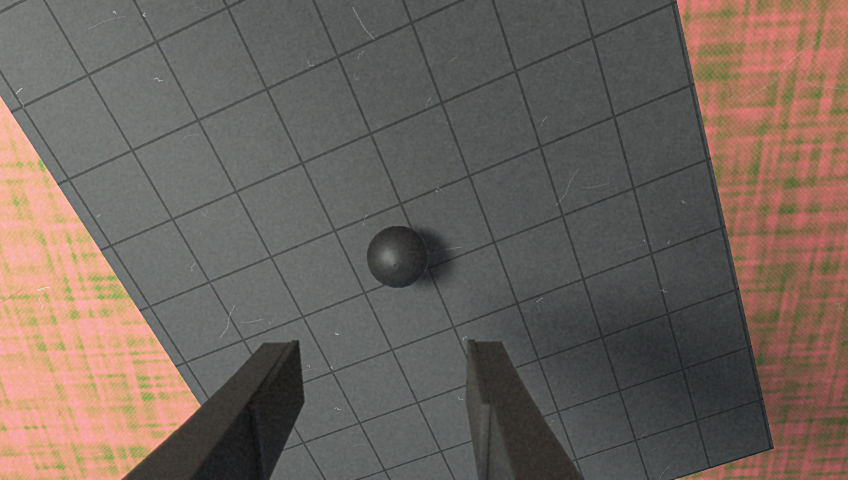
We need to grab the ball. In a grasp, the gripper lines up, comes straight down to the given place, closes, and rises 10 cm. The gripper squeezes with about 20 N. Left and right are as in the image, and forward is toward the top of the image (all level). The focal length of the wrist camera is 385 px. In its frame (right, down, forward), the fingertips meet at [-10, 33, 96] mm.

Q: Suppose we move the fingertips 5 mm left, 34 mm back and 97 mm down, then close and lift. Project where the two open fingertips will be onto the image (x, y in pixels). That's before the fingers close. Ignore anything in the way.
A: [355, 319] and [435, 319]

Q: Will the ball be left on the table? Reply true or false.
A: true
